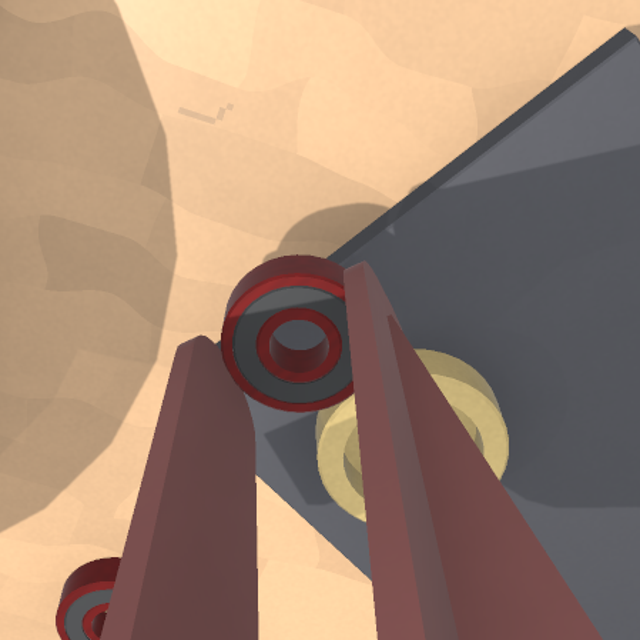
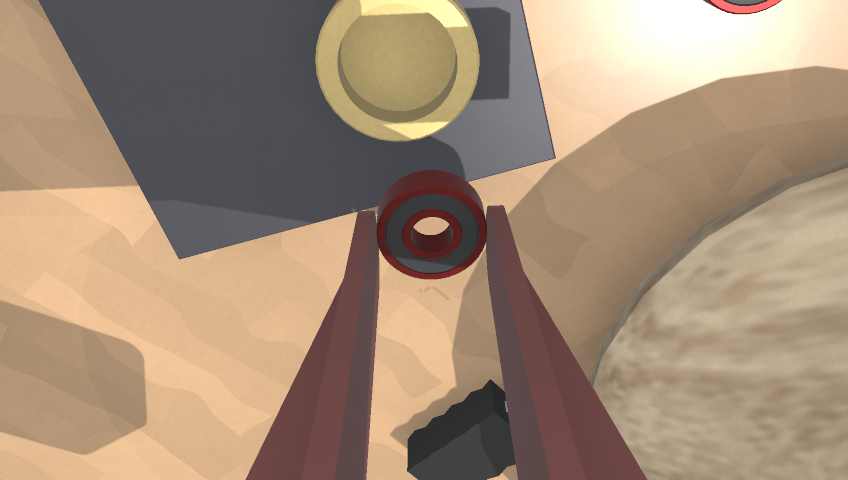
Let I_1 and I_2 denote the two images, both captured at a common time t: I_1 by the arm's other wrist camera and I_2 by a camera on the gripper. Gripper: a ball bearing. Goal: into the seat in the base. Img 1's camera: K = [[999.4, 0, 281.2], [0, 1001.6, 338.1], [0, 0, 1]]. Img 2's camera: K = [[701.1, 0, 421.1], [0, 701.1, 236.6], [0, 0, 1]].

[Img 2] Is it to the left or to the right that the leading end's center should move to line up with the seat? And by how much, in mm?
Left, 5.4 mm
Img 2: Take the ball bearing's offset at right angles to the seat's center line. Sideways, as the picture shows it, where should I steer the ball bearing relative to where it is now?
Further left
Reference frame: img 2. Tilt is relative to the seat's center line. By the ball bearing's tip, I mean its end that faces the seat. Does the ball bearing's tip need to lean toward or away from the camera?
It needs to lean away from the camera.
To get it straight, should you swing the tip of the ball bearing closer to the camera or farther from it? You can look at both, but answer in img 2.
farther
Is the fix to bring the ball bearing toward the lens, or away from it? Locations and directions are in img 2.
Toward the lens, 25.0 mm.
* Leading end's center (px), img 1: (299, 324)
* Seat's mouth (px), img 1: (413, 457)
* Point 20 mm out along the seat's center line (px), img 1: (435, 562)
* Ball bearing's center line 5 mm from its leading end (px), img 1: (299, 344)
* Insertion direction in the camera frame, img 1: [-0.01, -0.49, 0.87]
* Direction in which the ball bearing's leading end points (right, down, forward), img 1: [0.03, -0.46, 0.89]
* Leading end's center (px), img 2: (430, 217)
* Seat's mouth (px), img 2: (397, 65)
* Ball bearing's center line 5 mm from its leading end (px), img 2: (431, 233)
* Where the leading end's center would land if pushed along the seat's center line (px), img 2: (430, 212)
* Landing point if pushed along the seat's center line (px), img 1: (299, 316)
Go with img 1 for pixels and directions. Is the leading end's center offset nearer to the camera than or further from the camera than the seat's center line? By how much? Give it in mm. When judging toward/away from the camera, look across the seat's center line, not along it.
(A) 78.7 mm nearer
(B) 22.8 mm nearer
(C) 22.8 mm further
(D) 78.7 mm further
B
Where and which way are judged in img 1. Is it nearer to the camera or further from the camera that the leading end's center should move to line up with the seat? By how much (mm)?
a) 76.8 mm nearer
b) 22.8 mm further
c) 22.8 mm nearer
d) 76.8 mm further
b
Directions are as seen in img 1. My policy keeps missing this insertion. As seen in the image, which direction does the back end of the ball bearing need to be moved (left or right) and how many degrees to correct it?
Right, 2 degrees
